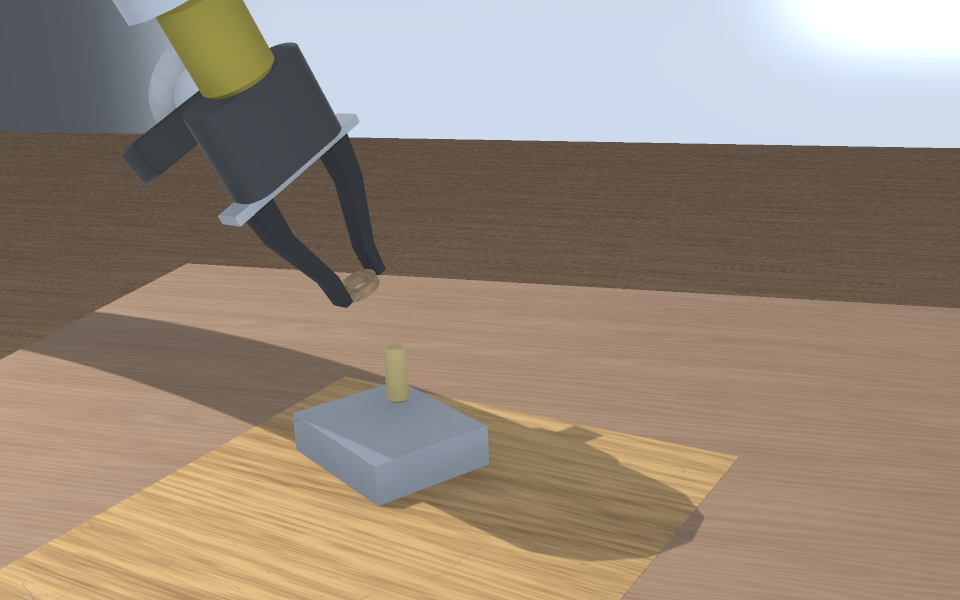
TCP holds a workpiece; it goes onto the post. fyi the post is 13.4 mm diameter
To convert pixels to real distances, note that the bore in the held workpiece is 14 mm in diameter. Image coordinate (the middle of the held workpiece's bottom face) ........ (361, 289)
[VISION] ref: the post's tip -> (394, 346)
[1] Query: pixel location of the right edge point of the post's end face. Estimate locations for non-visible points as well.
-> (402, 346)

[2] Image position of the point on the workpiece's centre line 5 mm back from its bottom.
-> (358, 283)

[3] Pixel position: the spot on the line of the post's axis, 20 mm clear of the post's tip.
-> (392, 314)

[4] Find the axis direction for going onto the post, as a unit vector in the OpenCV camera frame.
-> [0.04, 0.95, 0.31]

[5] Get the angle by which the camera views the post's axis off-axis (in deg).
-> 69.7°

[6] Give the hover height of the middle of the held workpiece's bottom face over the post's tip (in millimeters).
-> 34.7 mm

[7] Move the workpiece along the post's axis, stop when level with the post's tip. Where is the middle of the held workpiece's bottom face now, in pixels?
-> (366, 345)

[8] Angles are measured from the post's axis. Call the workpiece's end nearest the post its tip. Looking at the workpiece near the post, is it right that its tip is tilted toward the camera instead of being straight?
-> No

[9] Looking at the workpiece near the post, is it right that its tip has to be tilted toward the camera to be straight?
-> Yes

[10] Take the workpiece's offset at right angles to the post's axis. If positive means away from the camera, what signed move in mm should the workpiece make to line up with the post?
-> -6.2 mm

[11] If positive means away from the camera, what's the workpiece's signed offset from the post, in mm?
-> +6.2 mm

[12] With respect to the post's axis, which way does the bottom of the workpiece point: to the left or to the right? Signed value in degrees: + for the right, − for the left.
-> 21.9
